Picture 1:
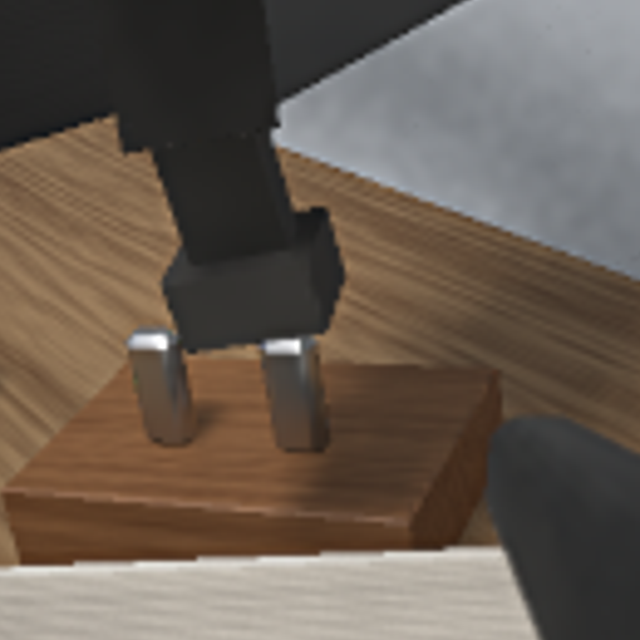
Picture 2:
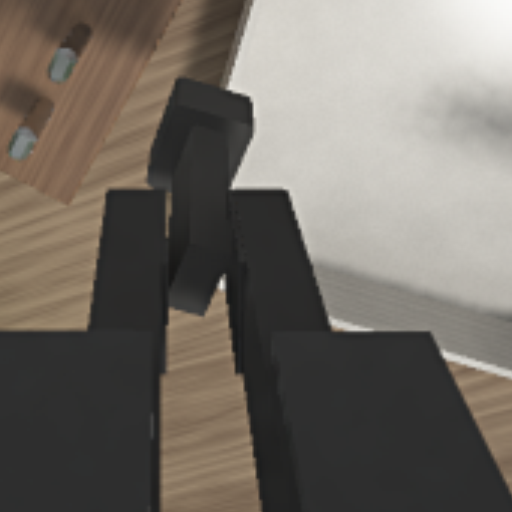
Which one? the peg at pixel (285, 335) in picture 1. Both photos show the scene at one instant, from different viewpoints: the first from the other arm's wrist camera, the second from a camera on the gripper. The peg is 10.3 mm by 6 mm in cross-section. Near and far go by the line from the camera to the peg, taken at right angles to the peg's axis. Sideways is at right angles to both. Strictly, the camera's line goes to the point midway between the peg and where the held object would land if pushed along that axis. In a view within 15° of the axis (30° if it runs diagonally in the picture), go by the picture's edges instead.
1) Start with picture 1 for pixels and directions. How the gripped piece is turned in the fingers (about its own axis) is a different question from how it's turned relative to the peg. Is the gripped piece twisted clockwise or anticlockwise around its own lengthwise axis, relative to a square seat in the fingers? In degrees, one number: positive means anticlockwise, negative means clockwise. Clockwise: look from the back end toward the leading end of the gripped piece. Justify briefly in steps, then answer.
Across its leading end, its midline runs from [196, 325] to [338, 303]
Square in the fingers, that would run from [194, 335] to [339, 292]
So it's rolled about 17° clockwise
Answer: -17

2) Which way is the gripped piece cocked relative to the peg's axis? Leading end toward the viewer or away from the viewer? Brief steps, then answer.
If it were straight, the gripped piece would be seen about 67° from end-on
It's seen about 64° from end-on
Its back end leans 67 - 64 = 3° toward the viewer, so its leading end points away from the viewer
Answer: away

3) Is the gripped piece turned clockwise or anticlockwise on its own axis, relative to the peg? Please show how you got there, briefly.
Across its leading end, its midline runs from [196, 325] to [338, 303]
Matched to the peg, that would run from [200, 318] to [335, 309]
So it's rolled about 10° anticlockwise
Answer: anticlockwise

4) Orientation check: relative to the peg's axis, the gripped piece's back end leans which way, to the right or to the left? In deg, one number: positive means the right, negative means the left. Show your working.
Leading end at [266, 314]
20 mm back along its center line: [225, 188]
If it were straight, that would be at [243, 181]
The difference has a component of 18.8 px to the left
At about 7.36 px/mm, that's 18.8 / 7.36 = 2.6 mm
Its back end leans asin(2.6 / 20) = 7° that way, so its leading end points to the right
Answer: -7

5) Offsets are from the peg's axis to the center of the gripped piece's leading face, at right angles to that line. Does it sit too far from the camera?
No.

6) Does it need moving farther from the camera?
Yes.

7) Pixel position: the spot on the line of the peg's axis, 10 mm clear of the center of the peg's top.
[276, 281]

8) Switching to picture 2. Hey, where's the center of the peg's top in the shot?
[59, 68]

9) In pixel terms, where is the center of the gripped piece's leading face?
[199, 125]

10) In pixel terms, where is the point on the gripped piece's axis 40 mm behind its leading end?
[197, 264]

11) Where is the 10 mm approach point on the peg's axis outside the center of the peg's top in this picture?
[49, 84]

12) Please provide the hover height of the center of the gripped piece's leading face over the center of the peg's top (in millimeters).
20.2 mm

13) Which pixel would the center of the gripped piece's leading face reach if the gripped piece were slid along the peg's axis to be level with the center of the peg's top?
[205, 87]

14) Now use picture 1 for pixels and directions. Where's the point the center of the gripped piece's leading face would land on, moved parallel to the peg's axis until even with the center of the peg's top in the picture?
[287, 438]

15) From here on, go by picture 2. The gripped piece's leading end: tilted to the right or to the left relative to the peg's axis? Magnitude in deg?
left, 6°

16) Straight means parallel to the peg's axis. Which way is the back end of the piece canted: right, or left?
It's canted right.
